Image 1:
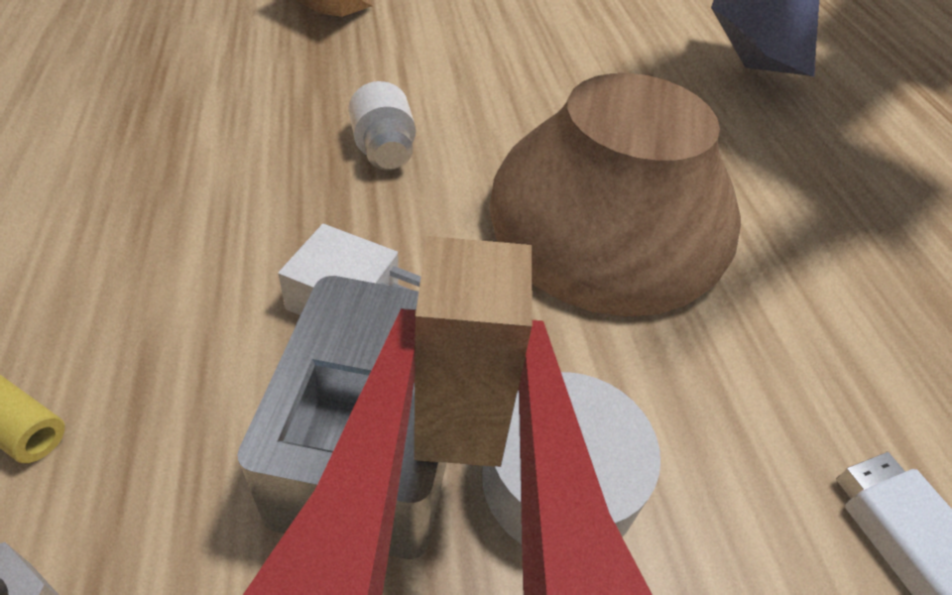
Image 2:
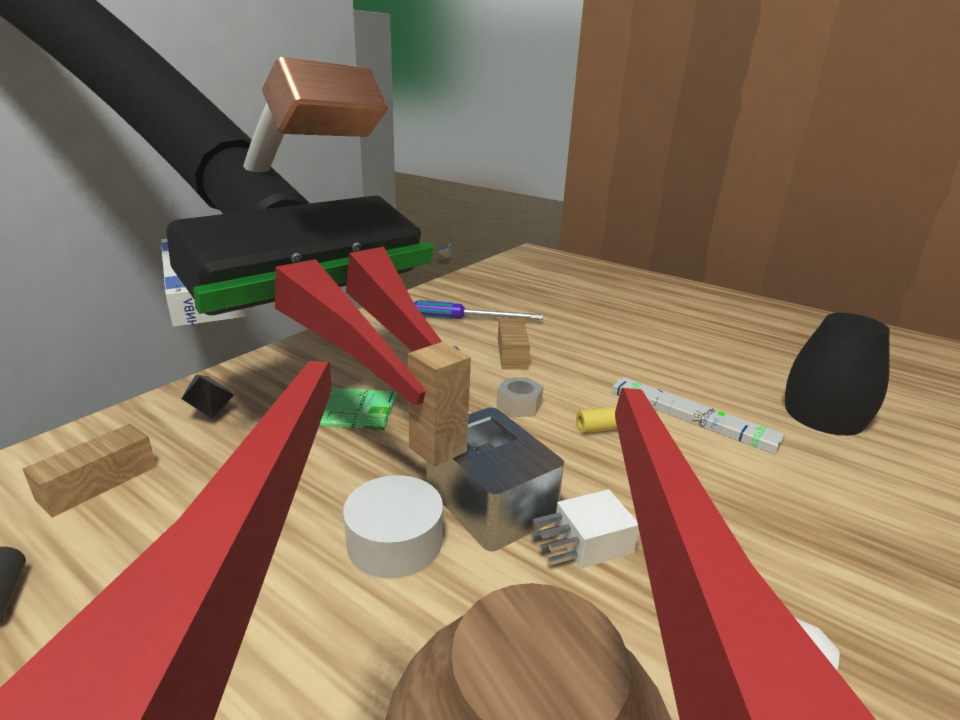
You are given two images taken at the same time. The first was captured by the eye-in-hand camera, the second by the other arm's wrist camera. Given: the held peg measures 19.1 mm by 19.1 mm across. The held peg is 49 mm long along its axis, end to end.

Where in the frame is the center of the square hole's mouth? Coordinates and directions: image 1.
[343, 407]
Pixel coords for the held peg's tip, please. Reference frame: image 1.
[460, 425]
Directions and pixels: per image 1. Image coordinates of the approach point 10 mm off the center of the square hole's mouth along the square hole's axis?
[340, 383]
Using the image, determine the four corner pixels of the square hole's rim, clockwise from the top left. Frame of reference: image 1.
[314, 362], [399, 379], [375, 457], [282, 438]
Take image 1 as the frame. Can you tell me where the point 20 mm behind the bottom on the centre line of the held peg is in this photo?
[465, 374]
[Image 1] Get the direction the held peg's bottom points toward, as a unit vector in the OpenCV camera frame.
[-0.08, 0.66, 0.75]
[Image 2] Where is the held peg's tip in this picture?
[438, 449]
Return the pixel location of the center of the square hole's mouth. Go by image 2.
[485, 434]
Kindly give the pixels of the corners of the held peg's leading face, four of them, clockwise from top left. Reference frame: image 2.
[409, 447], [441, 432], [467, 451], [434, 467]
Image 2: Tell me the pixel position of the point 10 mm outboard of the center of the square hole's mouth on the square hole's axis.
[486, 416]
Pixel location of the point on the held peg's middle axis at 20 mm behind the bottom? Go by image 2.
[438, 412]
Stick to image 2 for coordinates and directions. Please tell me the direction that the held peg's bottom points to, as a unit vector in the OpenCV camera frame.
[-0.04, 0.89, 0.46]
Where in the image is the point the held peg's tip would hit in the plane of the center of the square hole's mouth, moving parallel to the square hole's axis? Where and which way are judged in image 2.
[438, 452]
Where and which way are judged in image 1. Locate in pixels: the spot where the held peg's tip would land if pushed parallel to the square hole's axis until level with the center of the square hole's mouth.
[459, 428]
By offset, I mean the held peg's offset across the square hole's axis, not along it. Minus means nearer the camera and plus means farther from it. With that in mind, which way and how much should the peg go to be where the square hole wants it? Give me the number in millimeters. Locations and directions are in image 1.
+6.4 mm
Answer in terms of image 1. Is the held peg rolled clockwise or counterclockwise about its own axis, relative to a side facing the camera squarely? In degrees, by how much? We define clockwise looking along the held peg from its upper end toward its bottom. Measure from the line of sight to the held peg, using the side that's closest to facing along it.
2° counterclockwise
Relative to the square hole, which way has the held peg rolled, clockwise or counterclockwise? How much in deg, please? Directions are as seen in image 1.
7° counterclockwise
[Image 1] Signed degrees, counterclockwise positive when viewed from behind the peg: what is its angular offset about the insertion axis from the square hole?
+7
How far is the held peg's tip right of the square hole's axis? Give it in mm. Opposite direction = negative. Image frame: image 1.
+26.6
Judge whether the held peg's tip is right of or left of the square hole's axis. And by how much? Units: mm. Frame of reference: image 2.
22.4 mm left
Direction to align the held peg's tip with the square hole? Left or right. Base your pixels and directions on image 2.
Right
